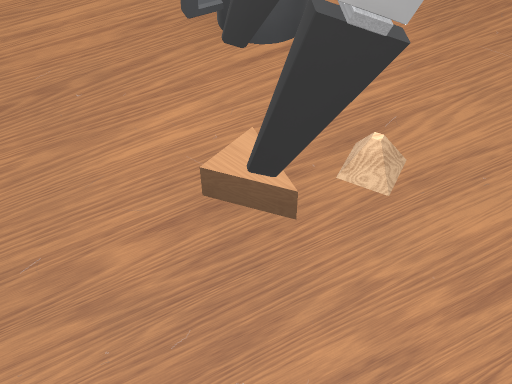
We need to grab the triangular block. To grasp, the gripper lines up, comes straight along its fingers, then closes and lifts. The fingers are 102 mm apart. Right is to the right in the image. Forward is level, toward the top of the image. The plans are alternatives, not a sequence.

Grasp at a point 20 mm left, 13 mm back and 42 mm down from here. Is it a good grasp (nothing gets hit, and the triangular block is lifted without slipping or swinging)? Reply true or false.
false

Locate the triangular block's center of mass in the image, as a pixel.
(249, 175)

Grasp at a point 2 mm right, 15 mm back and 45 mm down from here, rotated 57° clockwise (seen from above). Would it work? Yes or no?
Yes

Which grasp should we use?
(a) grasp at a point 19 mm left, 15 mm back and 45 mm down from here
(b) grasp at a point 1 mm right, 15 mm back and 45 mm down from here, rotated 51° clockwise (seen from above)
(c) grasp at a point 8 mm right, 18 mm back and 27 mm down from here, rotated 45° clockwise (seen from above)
(b)

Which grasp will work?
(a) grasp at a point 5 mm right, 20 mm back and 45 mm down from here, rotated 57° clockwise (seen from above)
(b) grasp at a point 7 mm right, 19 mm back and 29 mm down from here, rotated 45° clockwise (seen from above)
(a)
